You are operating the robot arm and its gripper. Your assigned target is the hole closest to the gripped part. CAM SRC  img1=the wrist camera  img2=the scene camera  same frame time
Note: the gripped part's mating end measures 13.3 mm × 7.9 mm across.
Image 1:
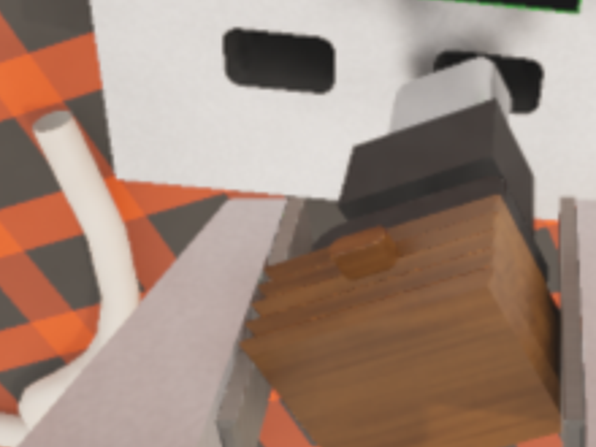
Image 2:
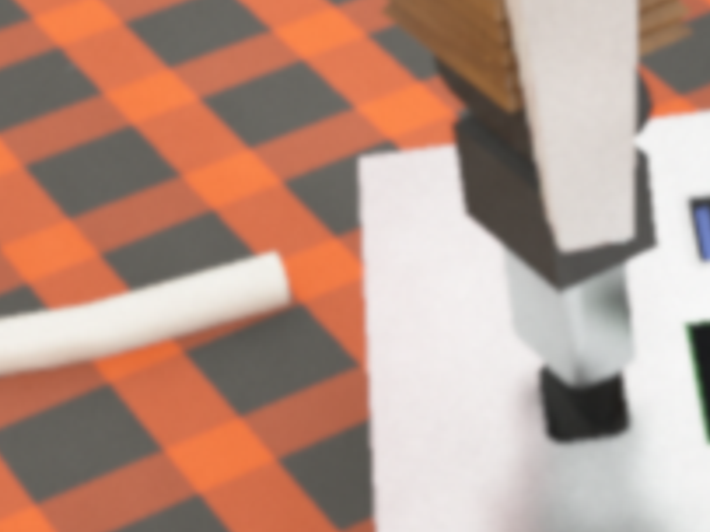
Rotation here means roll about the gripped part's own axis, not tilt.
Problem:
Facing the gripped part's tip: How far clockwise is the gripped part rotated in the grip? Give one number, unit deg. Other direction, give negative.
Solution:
21
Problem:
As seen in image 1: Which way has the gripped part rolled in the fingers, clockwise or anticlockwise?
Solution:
anticlockwise
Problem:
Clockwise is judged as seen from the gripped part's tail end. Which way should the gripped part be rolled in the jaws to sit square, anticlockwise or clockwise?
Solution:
clockwise
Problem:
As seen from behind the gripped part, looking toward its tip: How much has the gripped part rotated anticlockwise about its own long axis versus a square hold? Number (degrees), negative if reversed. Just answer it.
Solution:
21
